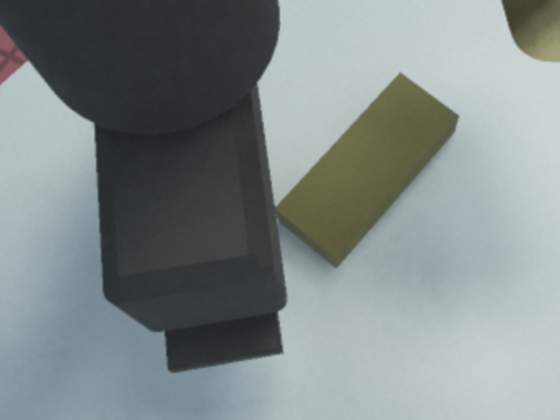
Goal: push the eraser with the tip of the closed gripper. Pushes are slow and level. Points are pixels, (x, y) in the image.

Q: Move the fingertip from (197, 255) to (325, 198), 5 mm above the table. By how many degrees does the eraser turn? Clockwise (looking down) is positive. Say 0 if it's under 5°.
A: 0
